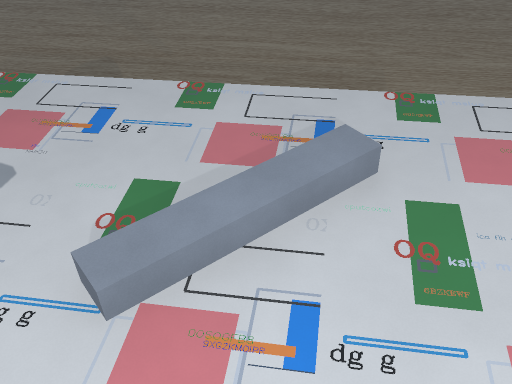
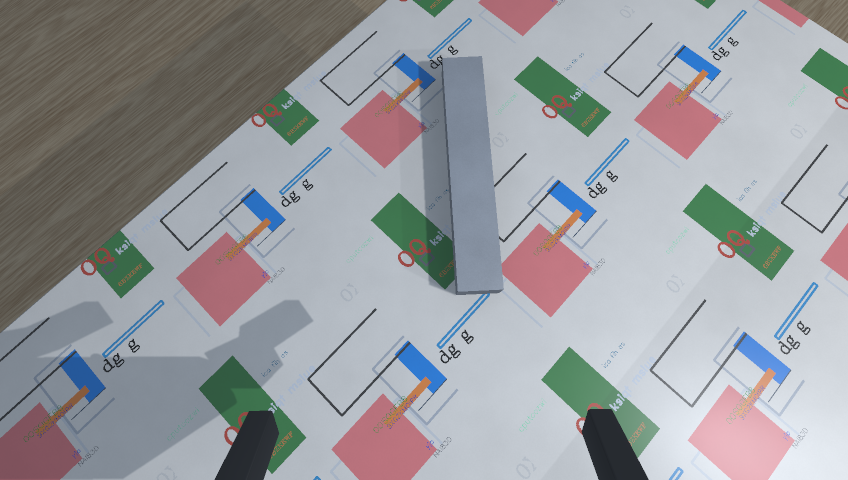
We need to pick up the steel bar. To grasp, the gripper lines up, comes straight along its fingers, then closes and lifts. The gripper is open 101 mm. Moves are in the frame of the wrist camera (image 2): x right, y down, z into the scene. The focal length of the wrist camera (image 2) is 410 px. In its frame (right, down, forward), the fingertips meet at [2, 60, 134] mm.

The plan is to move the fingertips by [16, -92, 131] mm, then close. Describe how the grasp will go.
The fingers miss it, and close on air.
